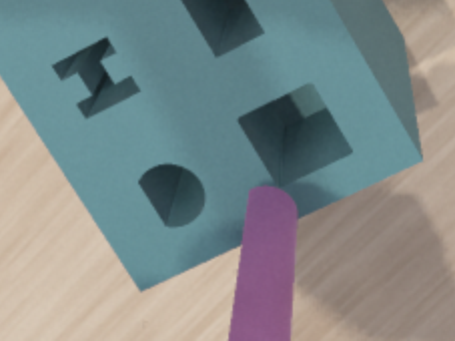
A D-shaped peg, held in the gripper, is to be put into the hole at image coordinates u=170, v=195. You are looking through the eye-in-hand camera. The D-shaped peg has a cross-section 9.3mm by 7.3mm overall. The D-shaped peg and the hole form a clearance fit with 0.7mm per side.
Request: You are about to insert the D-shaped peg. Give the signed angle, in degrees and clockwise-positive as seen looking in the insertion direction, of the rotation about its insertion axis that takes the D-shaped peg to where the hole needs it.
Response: -31°
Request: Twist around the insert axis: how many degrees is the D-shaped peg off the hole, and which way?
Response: 31°, clockwise
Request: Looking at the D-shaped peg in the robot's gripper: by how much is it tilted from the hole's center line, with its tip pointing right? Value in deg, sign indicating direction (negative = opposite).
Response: -1
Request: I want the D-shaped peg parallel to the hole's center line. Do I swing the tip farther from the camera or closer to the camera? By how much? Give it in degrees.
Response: farther, 1 degree
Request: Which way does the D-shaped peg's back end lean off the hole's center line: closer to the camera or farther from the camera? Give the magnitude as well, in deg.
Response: farther, 1 degree
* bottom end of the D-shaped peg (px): (266, 213)
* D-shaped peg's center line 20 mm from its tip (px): (257, 302)
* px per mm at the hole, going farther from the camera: 5.9
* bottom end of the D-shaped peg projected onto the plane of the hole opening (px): (266, 213)
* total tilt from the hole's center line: 1 degree
